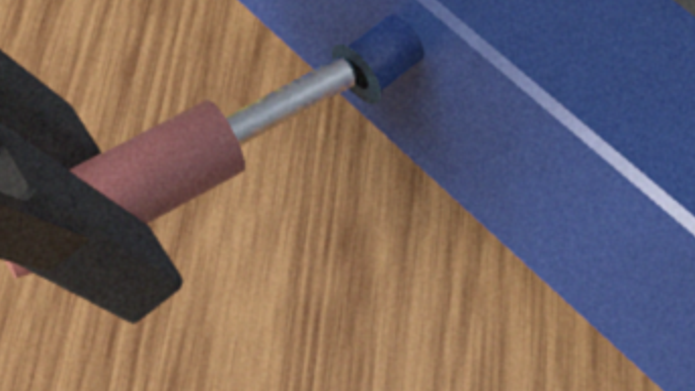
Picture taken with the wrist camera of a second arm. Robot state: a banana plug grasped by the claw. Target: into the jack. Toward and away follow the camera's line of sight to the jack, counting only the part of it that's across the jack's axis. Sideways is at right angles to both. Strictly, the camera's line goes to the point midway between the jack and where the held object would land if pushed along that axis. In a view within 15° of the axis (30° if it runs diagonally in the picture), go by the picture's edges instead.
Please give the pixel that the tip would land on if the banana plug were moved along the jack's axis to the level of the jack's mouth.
[357, 63]

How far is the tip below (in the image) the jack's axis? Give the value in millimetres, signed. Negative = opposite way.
-1

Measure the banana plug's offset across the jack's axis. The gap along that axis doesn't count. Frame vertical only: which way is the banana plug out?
Toward the top

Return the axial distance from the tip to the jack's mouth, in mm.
1 mm

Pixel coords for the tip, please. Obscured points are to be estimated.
[349, 69]

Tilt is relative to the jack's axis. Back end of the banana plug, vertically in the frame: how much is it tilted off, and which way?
8.6°, up

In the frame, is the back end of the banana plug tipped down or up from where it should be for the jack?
up

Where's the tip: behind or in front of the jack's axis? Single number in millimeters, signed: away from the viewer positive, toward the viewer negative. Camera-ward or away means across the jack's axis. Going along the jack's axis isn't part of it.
-2

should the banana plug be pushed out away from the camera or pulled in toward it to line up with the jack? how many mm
pushed out away from the camera, 2 mm

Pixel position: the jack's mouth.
[356, 74]

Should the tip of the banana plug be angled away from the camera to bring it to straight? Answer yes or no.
yes

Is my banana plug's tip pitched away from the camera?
No.

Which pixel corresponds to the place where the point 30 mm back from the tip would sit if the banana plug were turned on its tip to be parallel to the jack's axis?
[159, 213]
